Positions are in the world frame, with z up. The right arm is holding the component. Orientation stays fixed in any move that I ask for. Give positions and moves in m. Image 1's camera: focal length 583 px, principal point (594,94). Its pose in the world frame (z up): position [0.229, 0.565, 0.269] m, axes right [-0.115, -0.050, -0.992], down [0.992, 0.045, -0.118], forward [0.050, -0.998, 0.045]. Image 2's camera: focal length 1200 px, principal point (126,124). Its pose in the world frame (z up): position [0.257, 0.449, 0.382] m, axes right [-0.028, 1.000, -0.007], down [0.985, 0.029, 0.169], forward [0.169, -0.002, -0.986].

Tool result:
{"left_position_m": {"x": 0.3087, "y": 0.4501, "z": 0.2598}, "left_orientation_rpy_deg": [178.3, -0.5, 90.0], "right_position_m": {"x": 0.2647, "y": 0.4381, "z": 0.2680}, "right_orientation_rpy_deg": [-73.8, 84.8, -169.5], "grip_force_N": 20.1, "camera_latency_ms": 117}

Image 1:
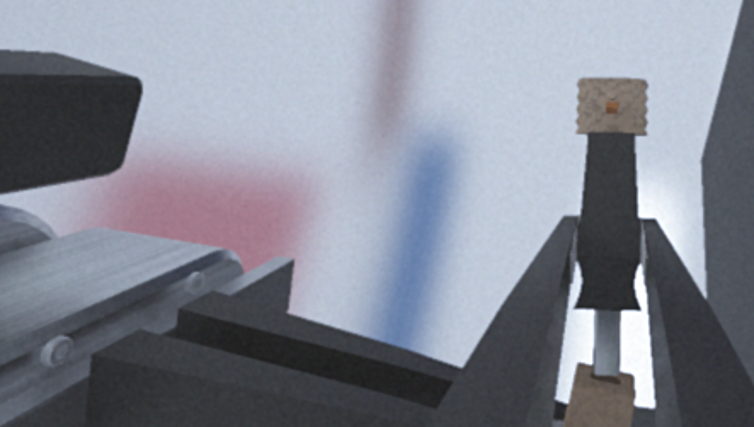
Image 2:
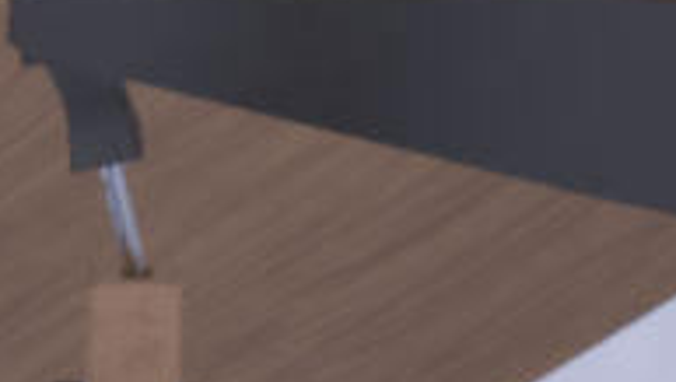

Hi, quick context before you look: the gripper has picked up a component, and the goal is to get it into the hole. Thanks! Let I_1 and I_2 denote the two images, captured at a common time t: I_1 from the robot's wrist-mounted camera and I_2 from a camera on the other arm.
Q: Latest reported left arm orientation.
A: [178.3, -0.5, 90.0]
